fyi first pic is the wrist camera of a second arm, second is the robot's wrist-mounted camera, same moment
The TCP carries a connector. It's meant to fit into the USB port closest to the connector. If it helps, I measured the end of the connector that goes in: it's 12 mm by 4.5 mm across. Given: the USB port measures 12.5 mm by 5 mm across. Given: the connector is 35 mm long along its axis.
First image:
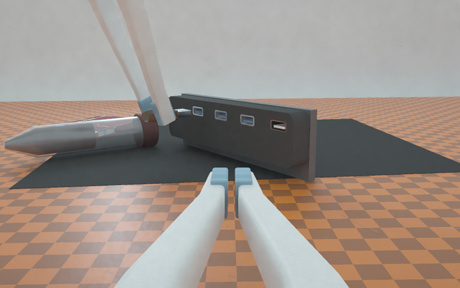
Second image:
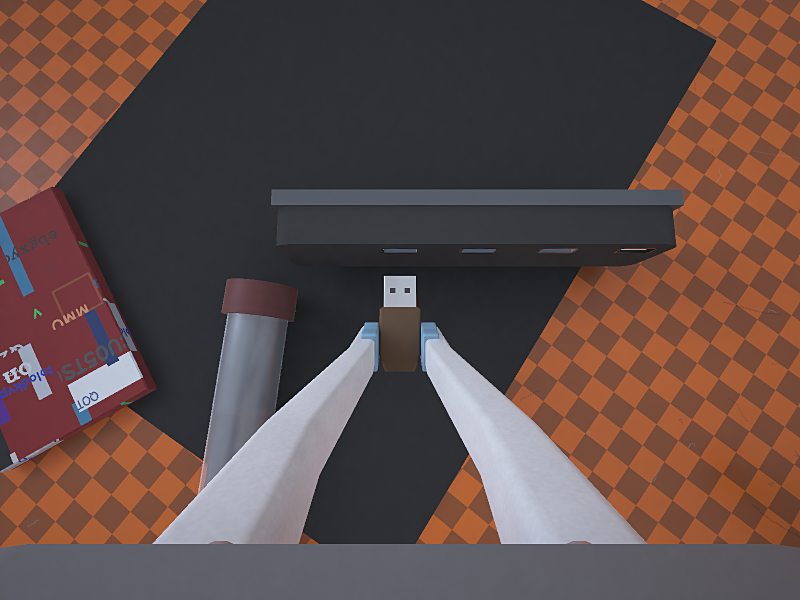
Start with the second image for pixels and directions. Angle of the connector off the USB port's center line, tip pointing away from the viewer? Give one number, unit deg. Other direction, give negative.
0

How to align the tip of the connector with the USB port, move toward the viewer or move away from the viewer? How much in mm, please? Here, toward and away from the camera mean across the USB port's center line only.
0 mm
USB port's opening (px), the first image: (197, 111)
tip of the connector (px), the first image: (186, 112)
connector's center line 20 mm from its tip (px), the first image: (163, 114)
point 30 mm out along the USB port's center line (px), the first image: (163, 115)
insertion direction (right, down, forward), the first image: [0.78, -0.14, 0.60]
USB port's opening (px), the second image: (400, 250)
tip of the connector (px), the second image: (400, 276)
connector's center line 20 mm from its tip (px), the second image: (400, 330)
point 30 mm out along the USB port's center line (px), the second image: (400, 330)
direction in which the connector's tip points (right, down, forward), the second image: [0.00, -0.99, 0.15]
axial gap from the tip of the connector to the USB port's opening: 10 mm
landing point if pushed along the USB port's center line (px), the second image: (400, 250)
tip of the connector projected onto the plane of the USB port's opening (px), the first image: (197, 111)

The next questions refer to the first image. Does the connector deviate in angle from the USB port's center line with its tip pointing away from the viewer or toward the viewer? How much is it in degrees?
0°
